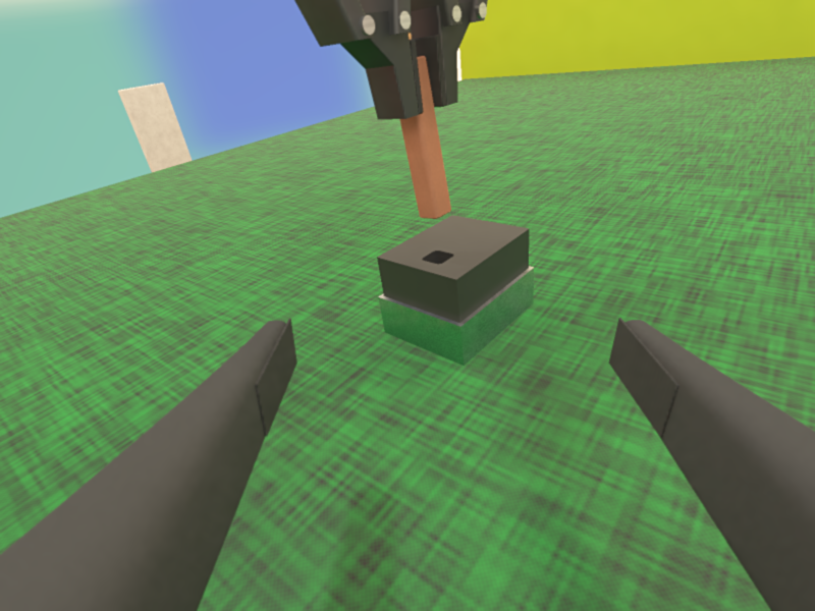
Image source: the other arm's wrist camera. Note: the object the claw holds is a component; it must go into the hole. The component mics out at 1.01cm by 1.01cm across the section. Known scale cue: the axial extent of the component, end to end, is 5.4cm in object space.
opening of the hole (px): [437, 257]
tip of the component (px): [435, 214]
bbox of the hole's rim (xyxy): [419, 249, 456, 264]
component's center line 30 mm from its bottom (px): [420, 134]
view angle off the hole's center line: 64.9°
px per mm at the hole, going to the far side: 1.0
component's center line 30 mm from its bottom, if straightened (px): [428, 134]
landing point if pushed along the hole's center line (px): [439, 257]
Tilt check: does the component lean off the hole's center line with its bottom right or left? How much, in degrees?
right, 5.0°
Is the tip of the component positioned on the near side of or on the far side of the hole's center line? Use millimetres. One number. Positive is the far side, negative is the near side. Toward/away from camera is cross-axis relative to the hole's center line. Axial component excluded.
-0.4
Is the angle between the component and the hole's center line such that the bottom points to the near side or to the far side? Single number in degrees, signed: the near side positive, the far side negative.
3.7
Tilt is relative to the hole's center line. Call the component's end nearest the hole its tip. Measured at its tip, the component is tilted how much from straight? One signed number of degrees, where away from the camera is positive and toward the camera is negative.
-3.7°
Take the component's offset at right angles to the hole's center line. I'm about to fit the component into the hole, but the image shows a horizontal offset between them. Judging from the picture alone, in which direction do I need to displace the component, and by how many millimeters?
Left, 0.8 mm.
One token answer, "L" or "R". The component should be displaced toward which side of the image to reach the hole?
L
